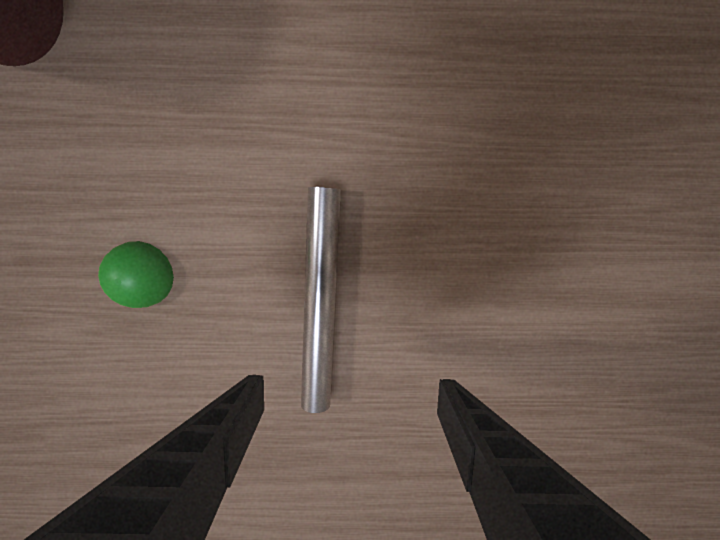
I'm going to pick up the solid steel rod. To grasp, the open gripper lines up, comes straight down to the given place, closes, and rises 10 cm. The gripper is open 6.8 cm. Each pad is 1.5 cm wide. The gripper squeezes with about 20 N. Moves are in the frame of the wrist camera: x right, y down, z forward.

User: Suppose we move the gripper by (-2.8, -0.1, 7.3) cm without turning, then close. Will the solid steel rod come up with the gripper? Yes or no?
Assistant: Yes

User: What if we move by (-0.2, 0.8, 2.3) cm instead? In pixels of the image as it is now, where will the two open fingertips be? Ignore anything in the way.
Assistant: (274, 394) and (423, 397)

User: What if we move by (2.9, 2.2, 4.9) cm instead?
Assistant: (343, 403) and (472, 405)

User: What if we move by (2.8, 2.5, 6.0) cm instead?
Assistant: (344, 400) and (465, 403)

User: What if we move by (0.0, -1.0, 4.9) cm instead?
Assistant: (289, 342) and (417, 345)
